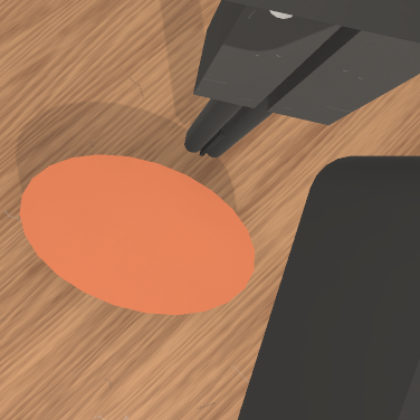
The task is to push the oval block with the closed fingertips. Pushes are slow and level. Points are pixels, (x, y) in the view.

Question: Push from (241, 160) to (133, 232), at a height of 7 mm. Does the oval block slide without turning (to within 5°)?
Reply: Yes.
